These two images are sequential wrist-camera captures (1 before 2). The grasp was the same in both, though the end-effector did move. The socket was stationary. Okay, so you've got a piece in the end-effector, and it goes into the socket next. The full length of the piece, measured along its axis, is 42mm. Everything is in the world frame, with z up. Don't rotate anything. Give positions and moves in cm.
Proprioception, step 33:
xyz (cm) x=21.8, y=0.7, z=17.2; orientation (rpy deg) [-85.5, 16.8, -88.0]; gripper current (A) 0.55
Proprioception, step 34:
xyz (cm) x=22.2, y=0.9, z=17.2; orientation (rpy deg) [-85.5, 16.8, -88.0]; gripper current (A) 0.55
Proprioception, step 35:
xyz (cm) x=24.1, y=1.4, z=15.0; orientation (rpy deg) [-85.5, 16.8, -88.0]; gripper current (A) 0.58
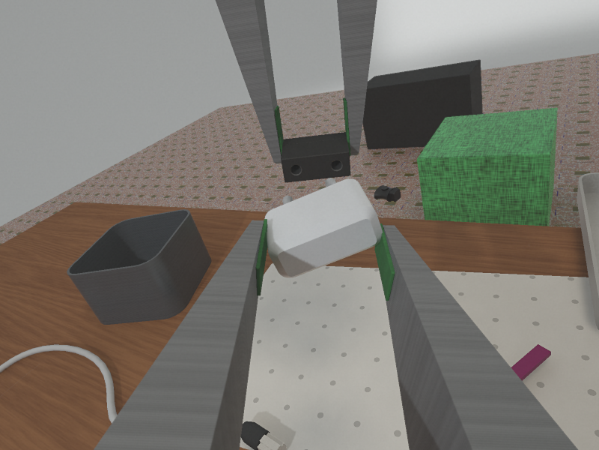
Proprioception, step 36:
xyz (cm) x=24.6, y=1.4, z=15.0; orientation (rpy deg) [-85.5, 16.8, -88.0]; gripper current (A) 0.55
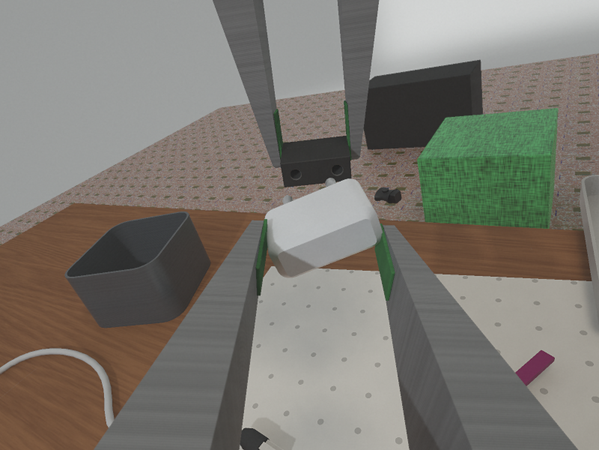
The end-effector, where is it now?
x=24.6, y=1.4, z=15.0
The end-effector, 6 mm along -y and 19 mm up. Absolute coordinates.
x=24.6, y=0.8, z=16.9
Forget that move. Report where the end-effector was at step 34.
x=22.2, y=0.9, z=17.2
